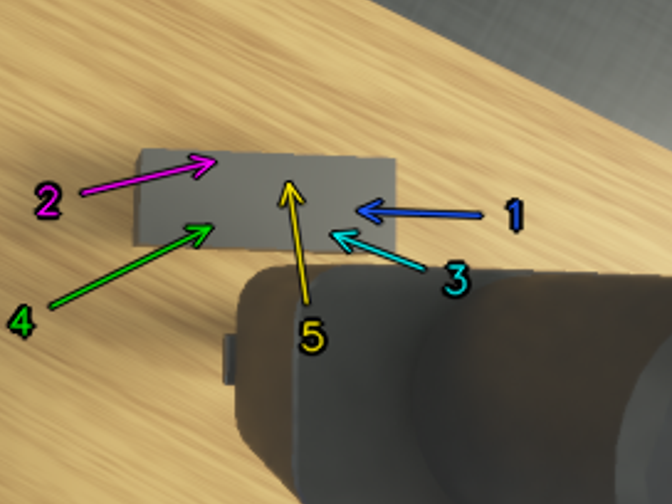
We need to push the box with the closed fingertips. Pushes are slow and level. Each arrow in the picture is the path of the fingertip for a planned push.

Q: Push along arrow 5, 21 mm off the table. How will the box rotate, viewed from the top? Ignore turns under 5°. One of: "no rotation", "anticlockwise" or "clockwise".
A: anticlockwise
